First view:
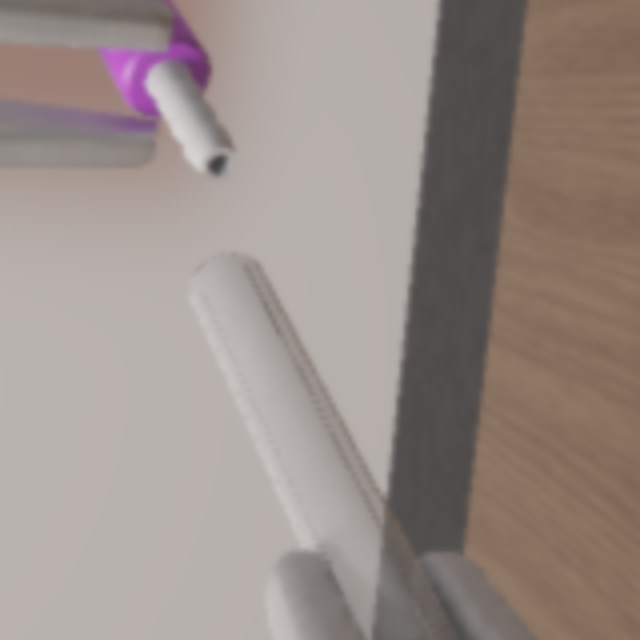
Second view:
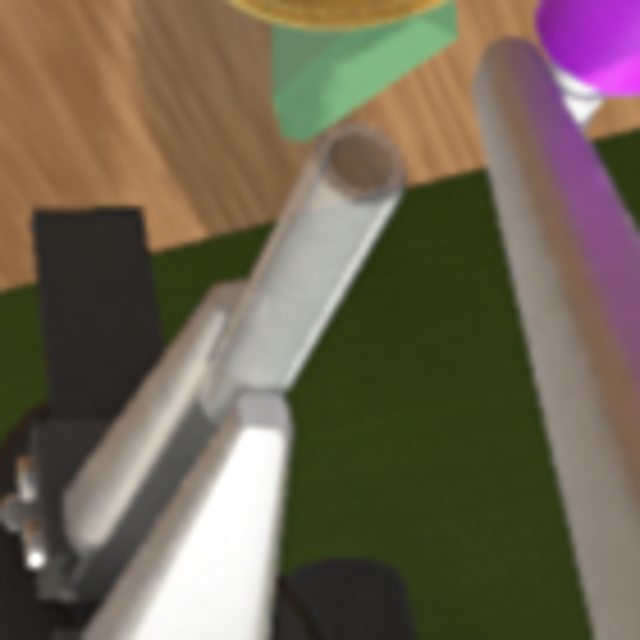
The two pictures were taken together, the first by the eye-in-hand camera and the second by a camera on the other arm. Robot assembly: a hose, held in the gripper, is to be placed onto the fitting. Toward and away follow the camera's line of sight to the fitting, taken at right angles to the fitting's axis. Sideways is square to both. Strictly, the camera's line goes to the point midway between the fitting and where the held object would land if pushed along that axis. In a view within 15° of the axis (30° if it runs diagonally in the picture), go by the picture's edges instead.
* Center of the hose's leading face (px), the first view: (225, 282)
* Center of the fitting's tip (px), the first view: (219, 164)
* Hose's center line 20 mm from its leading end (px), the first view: (288, 410)
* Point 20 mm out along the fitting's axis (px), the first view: (287, 276)
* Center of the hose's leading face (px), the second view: (360, 161)
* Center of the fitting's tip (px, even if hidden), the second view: (523, 163)
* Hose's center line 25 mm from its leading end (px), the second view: (291, 294)
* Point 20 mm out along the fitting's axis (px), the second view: (456, 271)
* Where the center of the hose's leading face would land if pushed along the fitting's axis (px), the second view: (368, 145)
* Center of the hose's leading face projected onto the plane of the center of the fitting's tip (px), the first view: (217, 268)
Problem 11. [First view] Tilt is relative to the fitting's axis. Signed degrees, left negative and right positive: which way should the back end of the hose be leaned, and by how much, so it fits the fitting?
+2°
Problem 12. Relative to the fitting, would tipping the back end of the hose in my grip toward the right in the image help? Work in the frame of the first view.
Yes
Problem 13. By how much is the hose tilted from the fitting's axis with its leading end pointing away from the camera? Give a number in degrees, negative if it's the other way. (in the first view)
-1
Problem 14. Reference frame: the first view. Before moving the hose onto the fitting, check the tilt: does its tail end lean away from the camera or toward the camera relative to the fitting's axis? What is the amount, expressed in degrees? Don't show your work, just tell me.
Away, 1 deg
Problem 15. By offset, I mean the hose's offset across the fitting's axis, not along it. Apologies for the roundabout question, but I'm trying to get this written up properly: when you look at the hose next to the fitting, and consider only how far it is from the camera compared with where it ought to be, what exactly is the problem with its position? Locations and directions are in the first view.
It's too far from the camera
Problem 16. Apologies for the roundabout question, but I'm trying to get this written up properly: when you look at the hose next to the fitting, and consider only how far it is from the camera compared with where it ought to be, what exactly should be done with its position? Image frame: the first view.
Move it closer to the camera
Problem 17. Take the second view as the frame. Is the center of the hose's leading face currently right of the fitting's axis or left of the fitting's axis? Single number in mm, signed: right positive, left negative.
-10.2
